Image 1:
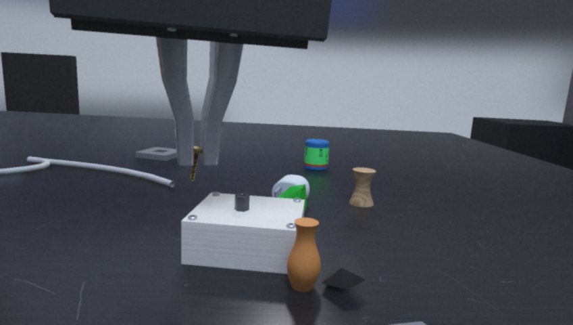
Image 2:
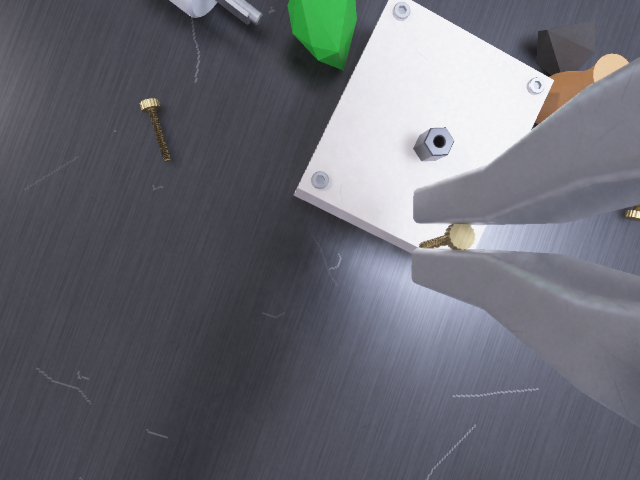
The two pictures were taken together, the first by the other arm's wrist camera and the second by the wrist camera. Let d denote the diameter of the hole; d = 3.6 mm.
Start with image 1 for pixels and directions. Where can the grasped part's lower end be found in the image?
(191, 179)

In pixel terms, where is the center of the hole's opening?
(242, 194)

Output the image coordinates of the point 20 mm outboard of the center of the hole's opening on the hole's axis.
(243, 166)

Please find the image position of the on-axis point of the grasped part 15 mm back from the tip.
(195, 159)

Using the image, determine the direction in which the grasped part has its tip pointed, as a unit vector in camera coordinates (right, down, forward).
[-0.22, 0.95, 0.23]

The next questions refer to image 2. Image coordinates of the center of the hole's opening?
(439, 141)

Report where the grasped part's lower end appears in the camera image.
(423, 246)

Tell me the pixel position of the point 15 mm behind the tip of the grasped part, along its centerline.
(447, 239)

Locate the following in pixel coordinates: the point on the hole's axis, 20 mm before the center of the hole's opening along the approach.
(466, 126)

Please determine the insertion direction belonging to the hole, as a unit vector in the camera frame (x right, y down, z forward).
[-0.11, -0.02, 0.99]

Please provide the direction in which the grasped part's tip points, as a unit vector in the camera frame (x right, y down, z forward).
[-0.20, 0.14, 0.97]

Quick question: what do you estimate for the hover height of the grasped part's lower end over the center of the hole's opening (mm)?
9.8

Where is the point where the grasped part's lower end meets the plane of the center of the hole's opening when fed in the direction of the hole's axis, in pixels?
(412, 245)

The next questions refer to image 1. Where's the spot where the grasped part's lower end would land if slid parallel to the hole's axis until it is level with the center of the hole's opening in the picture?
(191, 193)

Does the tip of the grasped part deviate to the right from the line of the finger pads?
No

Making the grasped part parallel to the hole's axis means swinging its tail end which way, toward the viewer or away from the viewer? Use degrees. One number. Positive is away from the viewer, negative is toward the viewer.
4

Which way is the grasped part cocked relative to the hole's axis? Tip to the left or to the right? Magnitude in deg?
9° left

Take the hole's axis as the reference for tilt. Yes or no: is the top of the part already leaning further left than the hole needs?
no
